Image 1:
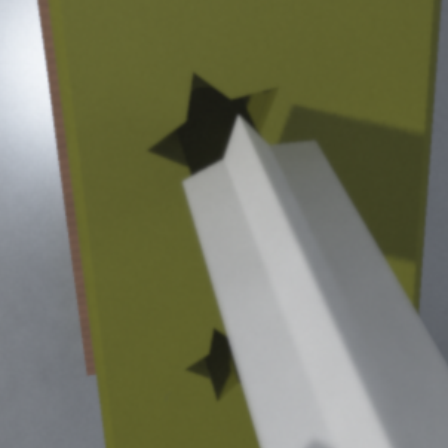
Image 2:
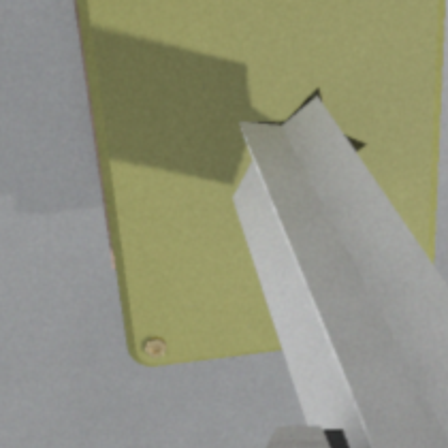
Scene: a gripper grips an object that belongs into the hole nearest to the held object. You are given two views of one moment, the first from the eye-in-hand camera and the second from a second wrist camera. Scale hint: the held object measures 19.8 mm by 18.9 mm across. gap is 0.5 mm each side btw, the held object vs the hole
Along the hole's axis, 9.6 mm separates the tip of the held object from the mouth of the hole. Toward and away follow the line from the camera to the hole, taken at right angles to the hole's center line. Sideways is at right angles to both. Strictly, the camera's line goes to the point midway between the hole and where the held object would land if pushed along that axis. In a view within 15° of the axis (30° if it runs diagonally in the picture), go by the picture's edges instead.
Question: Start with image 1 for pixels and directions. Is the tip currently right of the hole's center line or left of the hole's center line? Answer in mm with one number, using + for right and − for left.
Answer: 1.9

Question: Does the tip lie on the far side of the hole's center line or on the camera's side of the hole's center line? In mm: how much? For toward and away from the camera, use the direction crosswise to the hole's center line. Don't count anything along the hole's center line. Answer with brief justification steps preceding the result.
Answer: Image 1: tip at (251, 178), hole at (219, 139)
Image 2: tip at (288, 158), hole at (298, 154)
Let g be the gap along the axis, d the offset away from image 1's camera, and s the offset to the right in image 1
s ≈ 1.9 mm
In image 1 it looks 7.1 mm out along the axis: 0.35 g + 0.94 d - 0.01 s = 7.1
In image 2 it looks -0.2 mm out along the axis: 0.37 g - 0.93 d - 0.03 s = -0.2
Solving: g = 9.6 mm, d = 4.0 mm
Answer: 4.0 mm to the far side

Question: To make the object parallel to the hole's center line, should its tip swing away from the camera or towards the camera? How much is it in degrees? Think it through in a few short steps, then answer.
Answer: If it were straight, the object would be seen about 23° from end-on
It's seen about 24° from end-on
Its rear end leans 24 - 23 = 1° away from the camera, so its tip points towards the camera
Answer: 1° away

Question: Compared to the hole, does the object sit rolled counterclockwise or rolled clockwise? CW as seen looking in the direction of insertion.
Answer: Clockwise

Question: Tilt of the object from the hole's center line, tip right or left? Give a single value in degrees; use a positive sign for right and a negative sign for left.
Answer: 1

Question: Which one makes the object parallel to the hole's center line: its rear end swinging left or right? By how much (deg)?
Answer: 1° right
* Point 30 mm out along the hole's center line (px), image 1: (252, 214)
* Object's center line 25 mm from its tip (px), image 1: (282, 251)
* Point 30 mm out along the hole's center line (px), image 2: (333, 224)
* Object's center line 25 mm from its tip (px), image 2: (316, 215)
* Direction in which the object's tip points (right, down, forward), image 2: [0.00, -0.55, 0.84]
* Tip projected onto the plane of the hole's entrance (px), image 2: (279, 138)
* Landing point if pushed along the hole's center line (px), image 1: (240, 156)
